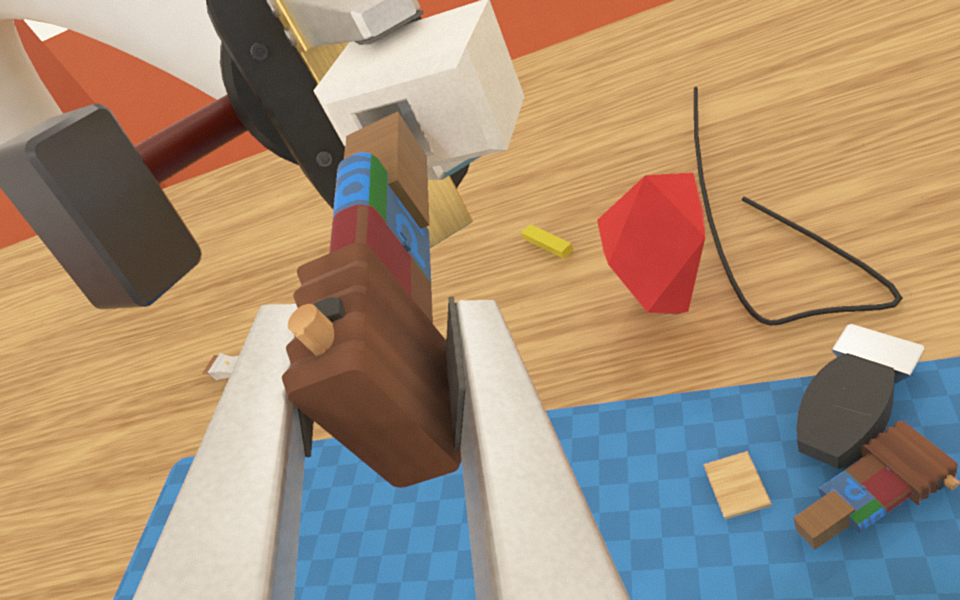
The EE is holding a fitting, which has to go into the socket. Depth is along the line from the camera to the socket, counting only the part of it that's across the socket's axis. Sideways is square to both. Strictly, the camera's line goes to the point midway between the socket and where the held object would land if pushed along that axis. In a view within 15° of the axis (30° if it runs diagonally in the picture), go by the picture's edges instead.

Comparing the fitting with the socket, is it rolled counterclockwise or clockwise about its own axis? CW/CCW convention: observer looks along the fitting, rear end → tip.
counterclockwise
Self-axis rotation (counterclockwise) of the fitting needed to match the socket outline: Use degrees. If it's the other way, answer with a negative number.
-4
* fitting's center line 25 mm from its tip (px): (384, 236)
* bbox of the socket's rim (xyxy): [354, 101, 431, 164]
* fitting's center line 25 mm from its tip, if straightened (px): (340, 230)
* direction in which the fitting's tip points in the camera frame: [-0.07, -0.73, 0.68]
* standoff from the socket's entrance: 3 mm
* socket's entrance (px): (392, 134)
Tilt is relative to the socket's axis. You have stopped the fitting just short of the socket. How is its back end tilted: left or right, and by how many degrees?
Right, 15°
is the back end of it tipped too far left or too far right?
right
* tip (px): (387, 144)
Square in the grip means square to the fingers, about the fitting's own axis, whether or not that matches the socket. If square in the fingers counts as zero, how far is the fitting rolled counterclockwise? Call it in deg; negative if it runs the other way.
30
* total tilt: 16°
